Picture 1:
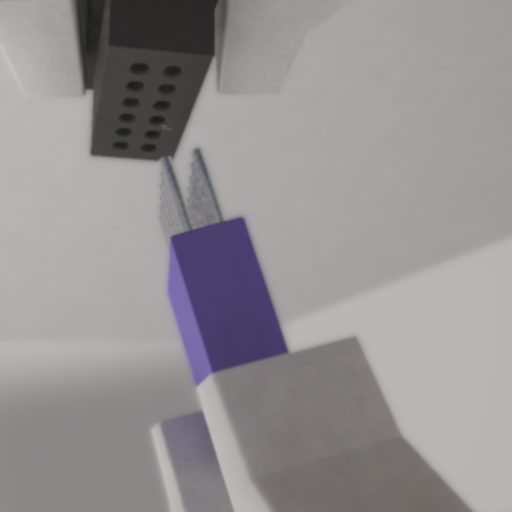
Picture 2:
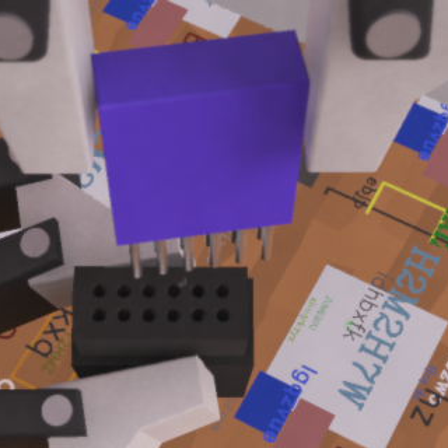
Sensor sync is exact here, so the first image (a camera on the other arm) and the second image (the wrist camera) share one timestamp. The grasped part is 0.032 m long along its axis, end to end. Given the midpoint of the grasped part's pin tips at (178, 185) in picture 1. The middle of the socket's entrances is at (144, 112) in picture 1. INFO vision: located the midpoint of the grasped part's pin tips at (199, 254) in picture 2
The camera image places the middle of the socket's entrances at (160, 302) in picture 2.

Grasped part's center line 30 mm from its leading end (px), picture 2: (199, 83)
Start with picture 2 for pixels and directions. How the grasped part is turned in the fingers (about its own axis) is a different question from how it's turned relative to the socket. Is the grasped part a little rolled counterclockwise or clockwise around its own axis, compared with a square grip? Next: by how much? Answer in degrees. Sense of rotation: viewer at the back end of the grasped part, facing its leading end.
Counterclockwise, 9 degrees
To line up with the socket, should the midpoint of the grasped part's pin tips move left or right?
Left
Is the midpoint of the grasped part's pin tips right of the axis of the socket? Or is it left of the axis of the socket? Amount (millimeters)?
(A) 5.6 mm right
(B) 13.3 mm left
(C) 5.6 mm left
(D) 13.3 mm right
A
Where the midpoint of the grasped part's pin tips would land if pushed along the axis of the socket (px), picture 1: (178, 137)
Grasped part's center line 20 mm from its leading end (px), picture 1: (228, 343)
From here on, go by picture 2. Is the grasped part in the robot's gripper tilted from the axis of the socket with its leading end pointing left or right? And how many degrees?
0 degrees
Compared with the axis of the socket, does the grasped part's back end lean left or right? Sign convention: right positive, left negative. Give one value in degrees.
0
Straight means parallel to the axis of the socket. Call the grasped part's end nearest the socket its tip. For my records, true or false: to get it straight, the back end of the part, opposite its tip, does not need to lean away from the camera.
True
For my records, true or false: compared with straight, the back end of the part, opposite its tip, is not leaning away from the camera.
False
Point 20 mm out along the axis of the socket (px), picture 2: (155, 256)
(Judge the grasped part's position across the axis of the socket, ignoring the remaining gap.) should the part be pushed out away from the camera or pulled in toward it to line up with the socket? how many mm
pulled in toward the camera, 4.7 mm
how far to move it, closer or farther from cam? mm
closer, 4.7 mm
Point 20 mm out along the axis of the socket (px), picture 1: (140, 279)
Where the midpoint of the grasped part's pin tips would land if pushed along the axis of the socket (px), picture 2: (199, 269)
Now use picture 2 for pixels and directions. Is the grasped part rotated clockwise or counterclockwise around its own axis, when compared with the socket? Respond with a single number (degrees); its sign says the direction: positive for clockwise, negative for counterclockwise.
-9
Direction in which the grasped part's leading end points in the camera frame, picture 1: [-0.28, -0.94, 0.22]
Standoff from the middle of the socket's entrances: 6.2 mm
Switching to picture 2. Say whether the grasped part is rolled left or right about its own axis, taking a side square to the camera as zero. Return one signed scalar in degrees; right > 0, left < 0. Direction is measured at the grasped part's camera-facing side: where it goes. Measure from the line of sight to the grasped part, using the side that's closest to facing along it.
9
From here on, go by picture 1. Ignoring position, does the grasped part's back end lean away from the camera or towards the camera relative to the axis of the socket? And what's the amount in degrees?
Away, 2 degrees
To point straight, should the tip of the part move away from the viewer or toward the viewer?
away
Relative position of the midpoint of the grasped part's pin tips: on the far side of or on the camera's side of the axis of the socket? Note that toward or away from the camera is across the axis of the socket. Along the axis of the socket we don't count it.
Far side
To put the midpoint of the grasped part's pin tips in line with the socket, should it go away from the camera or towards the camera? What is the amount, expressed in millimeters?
Towards, 6.1 mm
